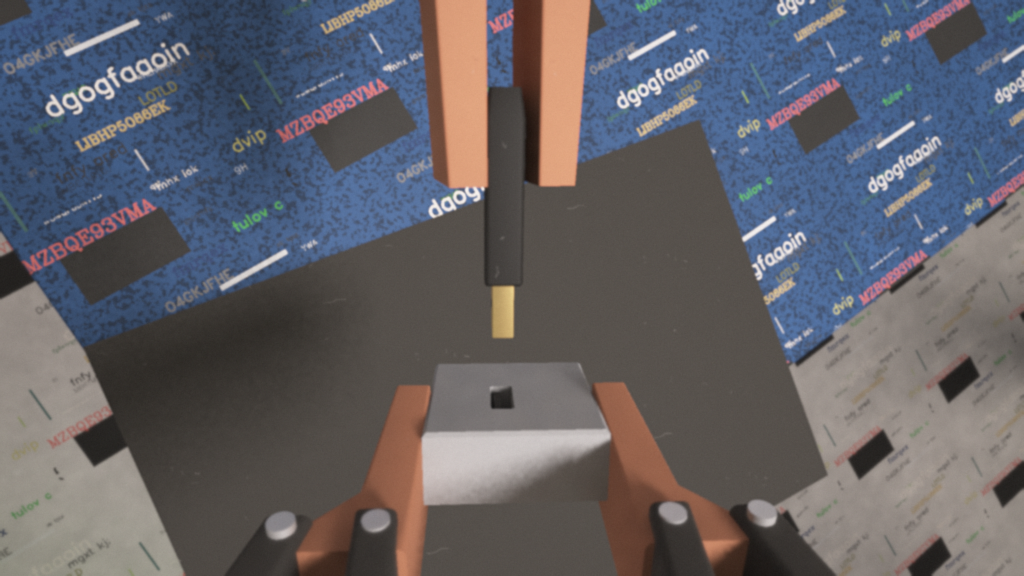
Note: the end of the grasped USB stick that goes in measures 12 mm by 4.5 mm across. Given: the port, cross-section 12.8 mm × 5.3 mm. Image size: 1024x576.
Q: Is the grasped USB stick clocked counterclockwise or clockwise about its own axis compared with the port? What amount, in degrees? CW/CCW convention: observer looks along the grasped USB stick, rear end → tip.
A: 0°
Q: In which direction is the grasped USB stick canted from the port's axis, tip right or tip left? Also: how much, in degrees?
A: 0°
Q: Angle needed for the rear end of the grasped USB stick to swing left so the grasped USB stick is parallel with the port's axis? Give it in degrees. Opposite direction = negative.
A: 0
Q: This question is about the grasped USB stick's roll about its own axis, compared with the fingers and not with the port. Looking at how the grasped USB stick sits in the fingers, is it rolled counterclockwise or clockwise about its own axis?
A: Clockwise
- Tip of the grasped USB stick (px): (501, 330)
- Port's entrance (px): (501, 397)
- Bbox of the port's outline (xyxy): [489, 386, 514, 409]
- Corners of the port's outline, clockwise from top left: (489, 386), (511, 386), (514, 408), (490, 409)
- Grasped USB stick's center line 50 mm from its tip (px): (503, 96)
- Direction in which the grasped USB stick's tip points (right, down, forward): [-0.01, 0.97, 0.24]
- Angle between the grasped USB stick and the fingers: 1°
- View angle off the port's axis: 66°
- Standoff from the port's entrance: 16.2 mm
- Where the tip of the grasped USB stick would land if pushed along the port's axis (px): (501, 397)
